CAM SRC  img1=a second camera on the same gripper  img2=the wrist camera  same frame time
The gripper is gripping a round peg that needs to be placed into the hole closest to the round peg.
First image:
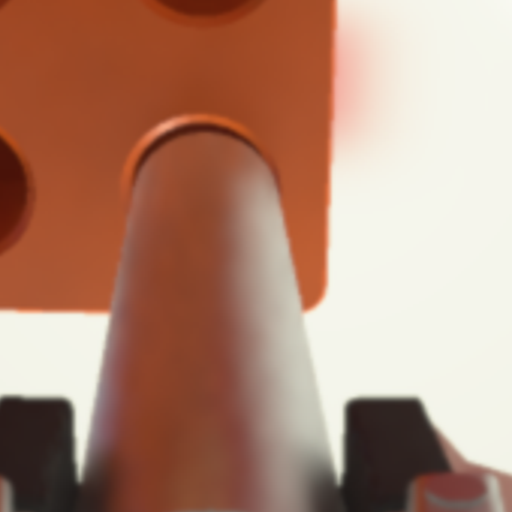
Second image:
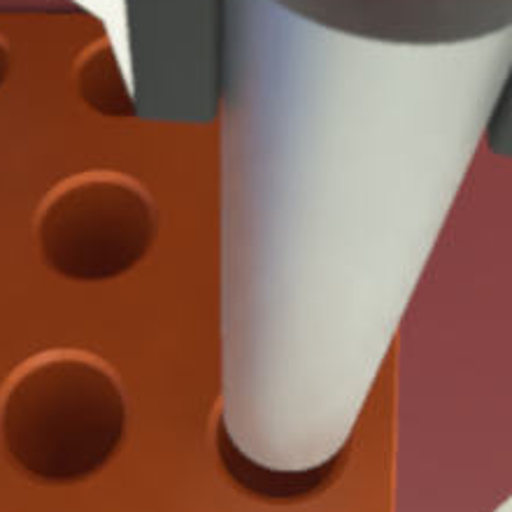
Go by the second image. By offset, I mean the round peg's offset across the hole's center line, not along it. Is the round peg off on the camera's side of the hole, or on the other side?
the other side
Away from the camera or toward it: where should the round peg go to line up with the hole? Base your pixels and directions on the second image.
Toward it
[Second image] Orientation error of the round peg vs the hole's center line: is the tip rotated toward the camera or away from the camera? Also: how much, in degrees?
0.0°
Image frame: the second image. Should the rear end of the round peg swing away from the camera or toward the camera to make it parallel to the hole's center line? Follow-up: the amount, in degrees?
0.0°
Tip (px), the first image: x=205, y=202
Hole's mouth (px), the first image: x=200, y=193
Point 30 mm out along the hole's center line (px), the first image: x=199, y=253
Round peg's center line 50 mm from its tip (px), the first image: x=206, y=327
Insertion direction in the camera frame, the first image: [-0.08, -0.22, 0.97]
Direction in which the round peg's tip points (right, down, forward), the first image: [-0.08, -0.22, 0.97]
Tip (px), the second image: x=288, y=407
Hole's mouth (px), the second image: x=280, y=433
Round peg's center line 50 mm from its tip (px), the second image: x=313, y=283
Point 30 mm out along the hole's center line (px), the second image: x=289, y=380
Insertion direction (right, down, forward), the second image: [-0.10, 0.34, 0.94]
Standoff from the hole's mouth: 11.1 mm
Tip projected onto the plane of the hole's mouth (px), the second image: x=285, y=425
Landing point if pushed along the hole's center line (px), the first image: x=205, y=183
